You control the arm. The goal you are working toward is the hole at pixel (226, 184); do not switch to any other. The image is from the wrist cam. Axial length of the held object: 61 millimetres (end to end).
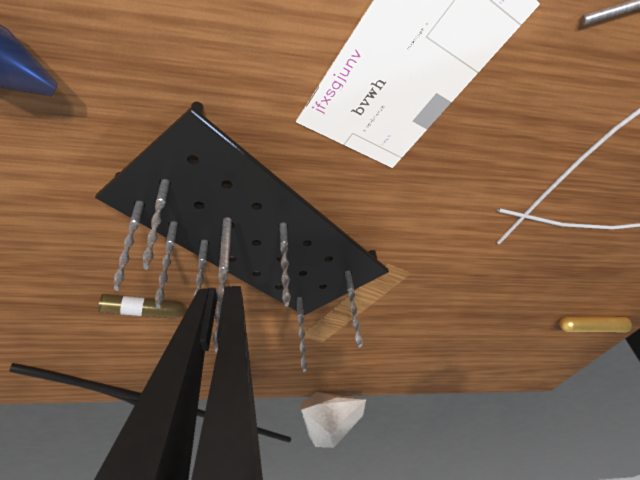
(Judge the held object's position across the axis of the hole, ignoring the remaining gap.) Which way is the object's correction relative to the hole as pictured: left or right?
Left

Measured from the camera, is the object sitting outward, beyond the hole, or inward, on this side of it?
Outward

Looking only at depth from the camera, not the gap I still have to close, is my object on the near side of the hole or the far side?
It's on the far side.

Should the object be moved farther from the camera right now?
No
